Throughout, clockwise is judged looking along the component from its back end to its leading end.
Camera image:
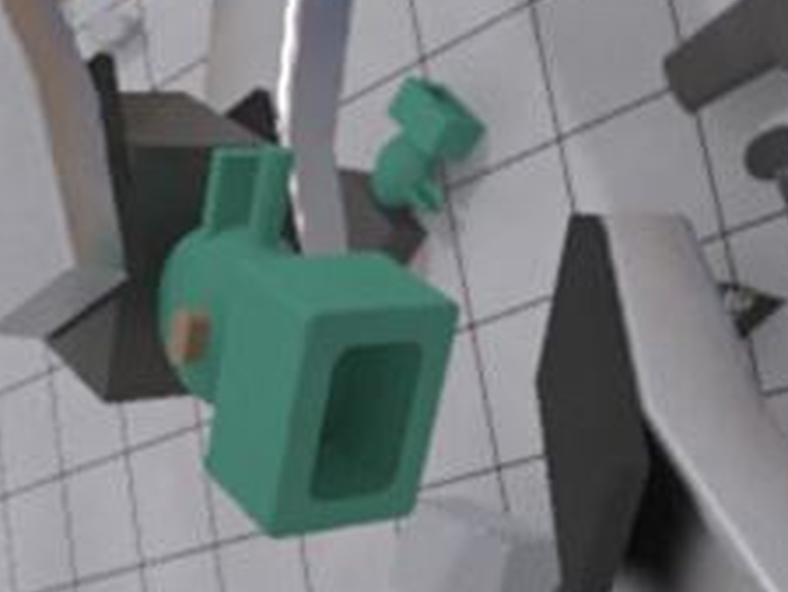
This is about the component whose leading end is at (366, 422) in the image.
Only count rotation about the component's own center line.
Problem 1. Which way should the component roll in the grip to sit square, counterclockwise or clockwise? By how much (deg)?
Counterclockwise, 11°
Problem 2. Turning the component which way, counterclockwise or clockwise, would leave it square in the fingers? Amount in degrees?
Counterclockwise, 11°
